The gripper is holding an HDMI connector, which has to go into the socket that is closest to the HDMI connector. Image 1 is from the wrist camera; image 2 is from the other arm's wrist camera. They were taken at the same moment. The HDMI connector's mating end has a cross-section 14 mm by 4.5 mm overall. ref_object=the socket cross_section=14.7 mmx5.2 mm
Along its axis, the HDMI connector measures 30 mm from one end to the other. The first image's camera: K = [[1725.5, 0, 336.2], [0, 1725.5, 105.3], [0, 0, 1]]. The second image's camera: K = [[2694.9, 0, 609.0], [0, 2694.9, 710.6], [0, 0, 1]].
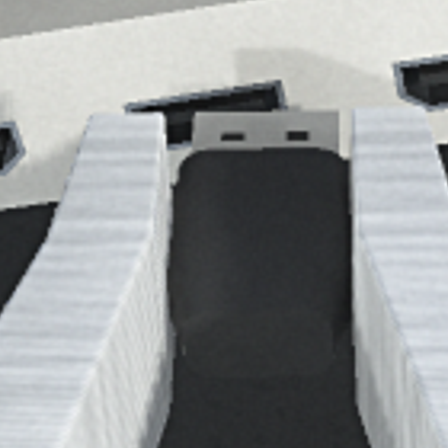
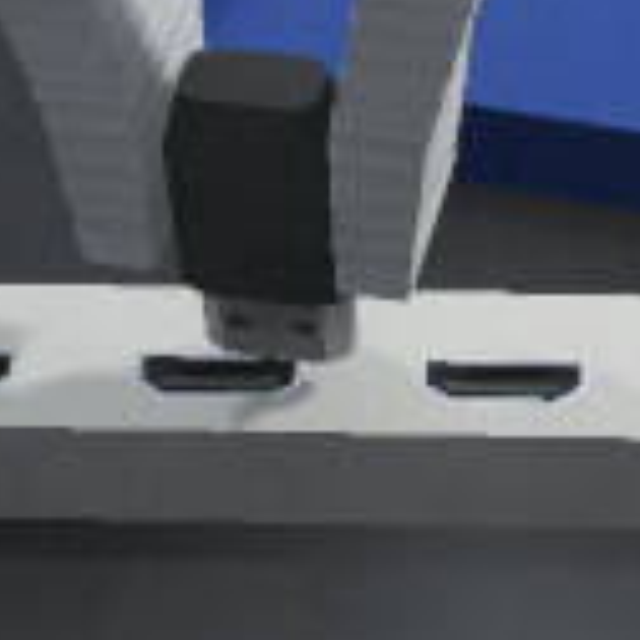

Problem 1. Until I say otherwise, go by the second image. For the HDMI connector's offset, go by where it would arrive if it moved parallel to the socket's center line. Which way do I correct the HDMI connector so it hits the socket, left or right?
left

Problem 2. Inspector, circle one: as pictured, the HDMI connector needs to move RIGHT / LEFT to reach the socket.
Left

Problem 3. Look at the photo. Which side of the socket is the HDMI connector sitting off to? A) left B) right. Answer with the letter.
B

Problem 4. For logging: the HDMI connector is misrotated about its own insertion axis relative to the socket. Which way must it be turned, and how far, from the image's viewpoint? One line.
counterclockwise 9 degrees

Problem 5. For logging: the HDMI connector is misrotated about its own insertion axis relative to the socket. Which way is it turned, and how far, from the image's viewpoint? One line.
clockwise 9 degrees
